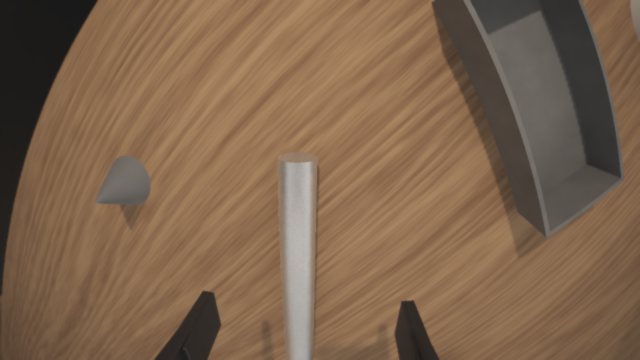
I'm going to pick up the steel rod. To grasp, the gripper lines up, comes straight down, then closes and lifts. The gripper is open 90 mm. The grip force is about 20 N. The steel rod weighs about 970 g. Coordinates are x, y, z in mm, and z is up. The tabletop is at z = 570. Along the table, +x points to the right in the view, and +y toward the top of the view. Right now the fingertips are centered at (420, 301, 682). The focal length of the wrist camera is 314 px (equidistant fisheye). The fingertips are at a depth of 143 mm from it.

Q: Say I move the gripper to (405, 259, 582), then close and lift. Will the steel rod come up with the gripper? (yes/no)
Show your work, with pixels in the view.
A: Open fingertips: (245, 264) and (353, 269)
Their height above the table: 12 mm
Way in: clear.
The fingers overlap it by 16 mm from their tips.
Width at the pads: 28 mm
Once gripped, the pads press on it head-on.
Weight: about 970 g
Center of mass: (297, 276), 7 mm horizontally from the middle of where it's gripped
The pads can hold that.
Answer: yes

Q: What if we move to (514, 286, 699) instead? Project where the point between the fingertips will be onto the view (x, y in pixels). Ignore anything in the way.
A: (488, 350)

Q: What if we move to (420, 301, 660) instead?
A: (309, 288)

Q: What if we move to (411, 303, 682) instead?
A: (286, 312)
